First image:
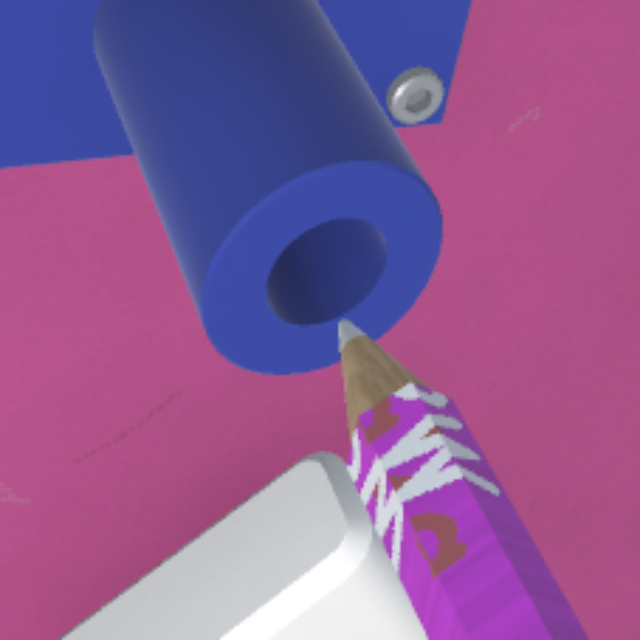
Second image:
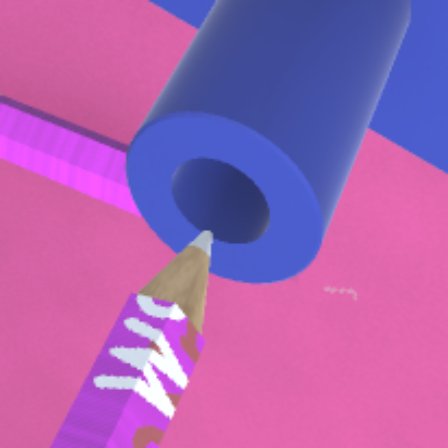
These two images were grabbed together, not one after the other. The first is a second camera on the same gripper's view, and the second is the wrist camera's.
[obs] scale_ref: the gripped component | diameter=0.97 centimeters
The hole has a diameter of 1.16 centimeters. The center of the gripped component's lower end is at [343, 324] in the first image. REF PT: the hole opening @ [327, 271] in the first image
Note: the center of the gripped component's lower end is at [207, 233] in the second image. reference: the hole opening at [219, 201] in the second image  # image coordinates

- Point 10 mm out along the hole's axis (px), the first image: [366, 348]
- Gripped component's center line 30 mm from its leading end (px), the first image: [481, 588]
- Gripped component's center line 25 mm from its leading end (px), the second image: [115, 422]
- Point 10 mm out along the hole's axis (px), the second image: [188, 263]
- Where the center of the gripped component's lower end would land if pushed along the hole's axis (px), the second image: [225, 198]
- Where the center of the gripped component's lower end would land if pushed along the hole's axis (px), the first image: [321, 280]
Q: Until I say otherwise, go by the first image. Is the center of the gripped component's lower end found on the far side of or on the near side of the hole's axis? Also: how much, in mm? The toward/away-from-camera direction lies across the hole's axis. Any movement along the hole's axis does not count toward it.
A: Far side, 0.6 mm
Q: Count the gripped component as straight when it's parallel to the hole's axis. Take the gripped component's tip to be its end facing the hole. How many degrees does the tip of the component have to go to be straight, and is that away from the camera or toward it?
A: 2°, toward the camera
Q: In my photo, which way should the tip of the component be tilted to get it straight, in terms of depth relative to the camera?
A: Toward the camera
